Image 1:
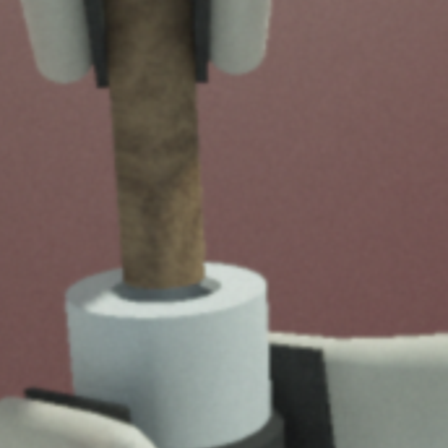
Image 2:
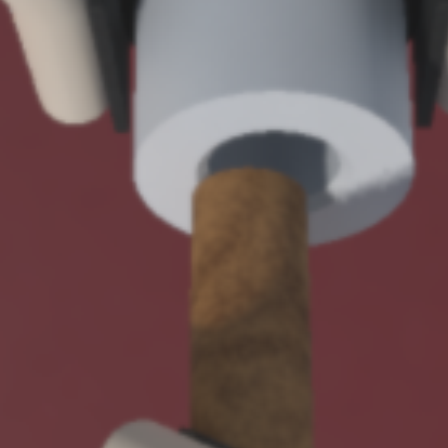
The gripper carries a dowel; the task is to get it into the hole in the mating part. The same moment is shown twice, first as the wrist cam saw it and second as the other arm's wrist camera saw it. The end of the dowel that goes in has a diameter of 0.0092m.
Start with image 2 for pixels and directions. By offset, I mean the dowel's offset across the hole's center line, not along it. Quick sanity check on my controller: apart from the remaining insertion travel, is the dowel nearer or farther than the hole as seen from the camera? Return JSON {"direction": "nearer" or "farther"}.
{"direction": "farther"}
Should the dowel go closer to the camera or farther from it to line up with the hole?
Closer
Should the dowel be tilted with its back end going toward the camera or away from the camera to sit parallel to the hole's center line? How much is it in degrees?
0°
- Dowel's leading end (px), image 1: (164, 277)
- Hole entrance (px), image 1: (165, 288)
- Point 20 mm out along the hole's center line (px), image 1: (154, 101)
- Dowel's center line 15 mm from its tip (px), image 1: (156, 142)
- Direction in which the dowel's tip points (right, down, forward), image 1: [0.04, 0.94, 0.33]
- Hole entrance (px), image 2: (274, 176)
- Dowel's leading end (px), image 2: (249, 200)
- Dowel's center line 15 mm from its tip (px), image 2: (251, 370)
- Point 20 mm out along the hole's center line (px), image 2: (278, 409)
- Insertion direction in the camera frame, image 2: [-0.03, -0.92, 0.38]
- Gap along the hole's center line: 0.2 mm
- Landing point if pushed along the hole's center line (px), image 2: (249, 198)
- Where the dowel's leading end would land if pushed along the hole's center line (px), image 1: (164, 279)
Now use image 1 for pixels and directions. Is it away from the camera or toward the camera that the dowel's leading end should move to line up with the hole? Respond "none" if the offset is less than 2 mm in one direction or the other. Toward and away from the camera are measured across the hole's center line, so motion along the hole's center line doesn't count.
Toward
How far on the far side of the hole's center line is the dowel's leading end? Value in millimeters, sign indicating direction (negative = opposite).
3.8
